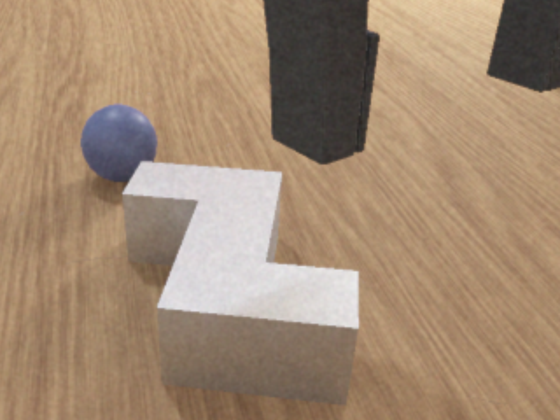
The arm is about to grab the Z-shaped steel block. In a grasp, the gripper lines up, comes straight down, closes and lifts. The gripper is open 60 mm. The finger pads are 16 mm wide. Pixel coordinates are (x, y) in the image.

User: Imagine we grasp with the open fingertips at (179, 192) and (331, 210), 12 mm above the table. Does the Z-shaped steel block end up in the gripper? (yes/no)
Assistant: no
